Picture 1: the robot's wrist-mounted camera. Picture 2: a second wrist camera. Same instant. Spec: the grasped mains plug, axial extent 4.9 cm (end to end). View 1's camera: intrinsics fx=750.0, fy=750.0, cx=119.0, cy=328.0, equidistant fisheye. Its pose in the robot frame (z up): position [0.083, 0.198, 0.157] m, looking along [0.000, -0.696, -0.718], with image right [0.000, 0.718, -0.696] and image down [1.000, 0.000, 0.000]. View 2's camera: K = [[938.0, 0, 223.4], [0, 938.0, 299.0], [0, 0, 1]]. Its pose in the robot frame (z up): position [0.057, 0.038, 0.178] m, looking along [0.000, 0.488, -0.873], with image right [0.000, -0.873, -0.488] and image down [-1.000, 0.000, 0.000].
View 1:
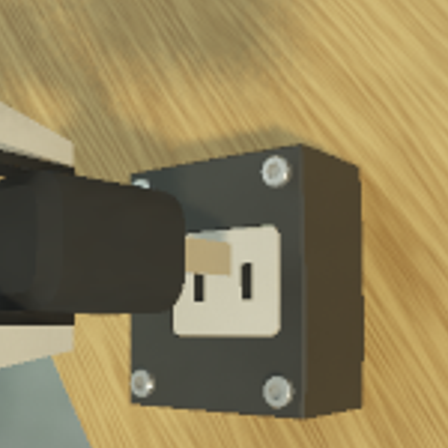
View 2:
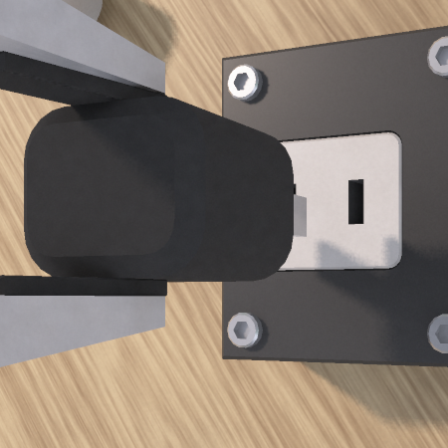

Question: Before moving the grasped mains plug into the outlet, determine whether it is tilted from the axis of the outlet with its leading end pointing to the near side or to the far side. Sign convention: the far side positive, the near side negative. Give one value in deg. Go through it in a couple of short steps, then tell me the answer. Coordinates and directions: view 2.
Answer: If it were straight, the grasped mains plug would be seen about 27° from end-on
It's seen about 24° from end-on
Its back end leans 27 - 24 = 3° to the near side, so its leading end points to the far side
Answer: 3
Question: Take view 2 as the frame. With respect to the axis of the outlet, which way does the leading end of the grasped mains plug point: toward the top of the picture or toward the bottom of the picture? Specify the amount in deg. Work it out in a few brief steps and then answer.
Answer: Leading end at [267, 219]
30 mm back along its center line: [177, 202]
If it were straight, that would be at [169, 202]
The difference has a component of 2.0 px toward the top of the picture
At about 7.35 px/mm, that's 2.0 / 7.35 = 0.3 mm
Its back end leans asin(0.3 / 30) = 1° that way, so its leading end points toward the bottom of the picture
Answer: 1° down
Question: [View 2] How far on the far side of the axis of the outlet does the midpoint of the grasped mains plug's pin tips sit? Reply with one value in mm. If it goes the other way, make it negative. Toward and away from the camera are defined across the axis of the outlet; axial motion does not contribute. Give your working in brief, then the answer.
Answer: View 2: leading end at [267, 219], outlet at [321, 203]
View 1: leading end at [204, 261], outlet at [222, 282]
Let g be the gap along the axis, d the offset away from view 2's camera, and s the offset downward in view 2
s ≈ 4.3 mm
In view 2 it looks 8.2 mm out along the axis: 0.41 g + 0.91 d - 0.03 s = 8.2
In view 1 it looks 3.8 mm out along the axis: 0.59 g - 0.8 d - 0.09 s = 3.8
Solving: g = 12.1 mm, d = 3.7 mm
Answer: 3.7
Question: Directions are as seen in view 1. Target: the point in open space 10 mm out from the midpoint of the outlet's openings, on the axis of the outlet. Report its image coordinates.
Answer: [193, 280]
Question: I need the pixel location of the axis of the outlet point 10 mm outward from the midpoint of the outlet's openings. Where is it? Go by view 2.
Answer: [297, 198]
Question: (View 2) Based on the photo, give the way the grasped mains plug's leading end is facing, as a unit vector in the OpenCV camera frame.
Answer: [0.45, 0.00, 0.89]
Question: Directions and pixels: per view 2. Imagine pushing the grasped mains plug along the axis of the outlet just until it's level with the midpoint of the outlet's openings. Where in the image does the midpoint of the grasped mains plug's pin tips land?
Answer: [298, 224]
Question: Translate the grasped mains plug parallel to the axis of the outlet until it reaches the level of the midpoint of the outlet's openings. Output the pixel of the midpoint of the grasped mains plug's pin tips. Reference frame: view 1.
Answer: [239, 265]
